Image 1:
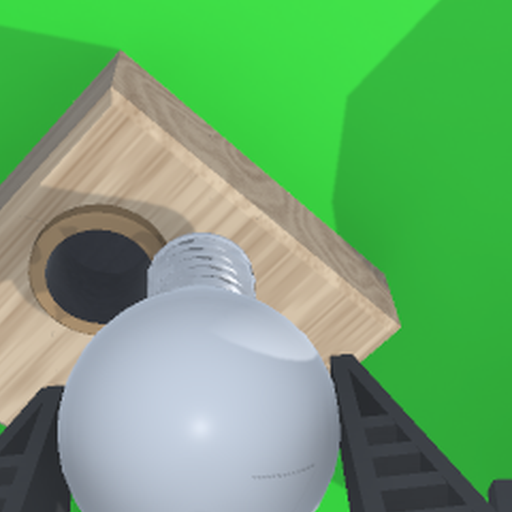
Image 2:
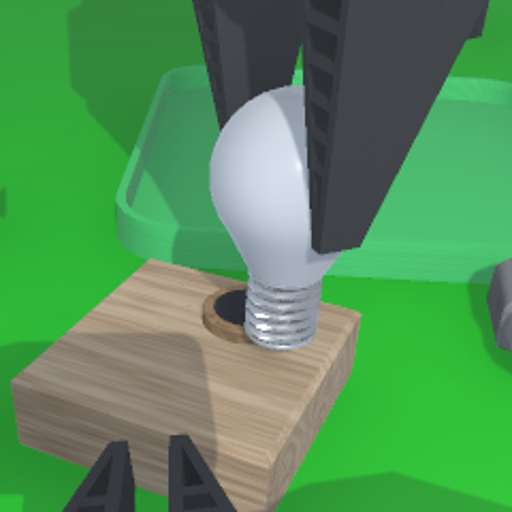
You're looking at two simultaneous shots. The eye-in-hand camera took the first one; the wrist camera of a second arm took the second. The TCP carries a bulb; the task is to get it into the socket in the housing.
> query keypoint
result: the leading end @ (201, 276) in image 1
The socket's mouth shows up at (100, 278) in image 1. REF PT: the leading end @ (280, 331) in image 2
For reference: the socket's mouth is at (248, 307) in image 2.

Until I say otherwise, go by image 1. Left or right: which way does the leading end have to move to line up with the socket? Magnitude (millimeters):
Left, 13.1 mm
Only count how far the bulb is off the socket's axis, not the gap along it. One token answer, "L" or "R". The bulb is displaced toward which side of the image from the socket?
R
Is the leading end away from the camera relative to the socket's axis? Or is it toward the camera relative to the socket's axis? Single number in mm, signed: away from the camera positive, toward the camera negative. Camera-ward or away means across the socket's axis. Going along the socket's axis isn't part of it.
-3.1
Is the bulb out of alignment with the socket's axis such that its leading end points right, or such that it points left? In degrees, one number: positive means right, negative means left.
0
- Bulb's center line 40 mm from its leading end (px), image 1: (200, 486)
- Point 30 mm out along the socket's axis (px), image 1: (74, 419)
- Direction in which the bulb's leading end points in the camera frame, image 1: [-0.06, -0.50, 0.86]
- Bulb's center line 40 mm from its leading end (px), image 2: (300, 124)
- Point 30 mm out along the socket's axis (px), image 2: (257, 167)
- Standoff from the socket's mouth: 2.4 mm
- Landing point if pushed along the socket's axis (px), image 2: (279, 342)
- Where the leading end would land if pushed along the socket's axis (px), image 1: (201, 267)
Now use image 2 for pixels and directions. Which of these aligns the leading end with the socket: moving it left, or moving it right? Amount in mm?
Left, 6.6 mm
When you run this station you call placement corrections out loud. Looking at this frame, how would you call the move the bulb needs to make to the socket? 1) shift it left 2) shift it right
1
